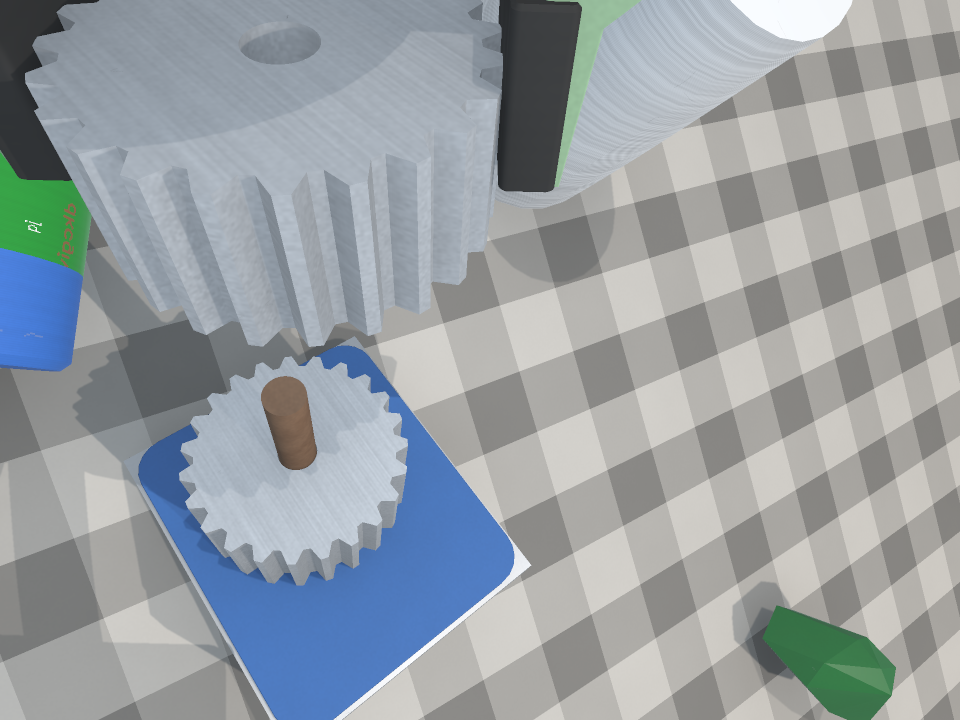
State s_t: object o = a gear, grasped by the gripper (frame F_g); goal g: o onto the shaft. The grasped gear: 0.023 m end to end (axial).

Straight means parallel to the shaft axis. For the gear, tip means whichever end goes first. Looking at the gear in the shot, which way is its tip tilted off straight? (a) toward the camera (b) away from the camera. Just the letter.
a
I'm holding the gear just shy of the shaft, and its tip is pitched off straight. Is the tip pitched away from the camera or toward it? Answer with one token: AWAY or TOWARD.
TOWARD
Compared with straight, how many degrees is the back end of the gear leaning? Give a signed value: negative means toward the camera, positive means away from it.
+7°
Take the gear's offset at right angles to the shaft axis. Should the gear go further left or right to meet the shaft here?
left
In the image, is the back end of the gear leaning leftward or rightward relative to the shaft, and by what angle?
Leftward, 3°
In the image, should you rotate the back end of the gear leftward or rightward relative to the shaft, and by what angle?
Rightward, 3°
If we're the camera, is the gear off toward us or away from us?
away from us
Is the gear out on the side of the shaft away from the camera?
Yes
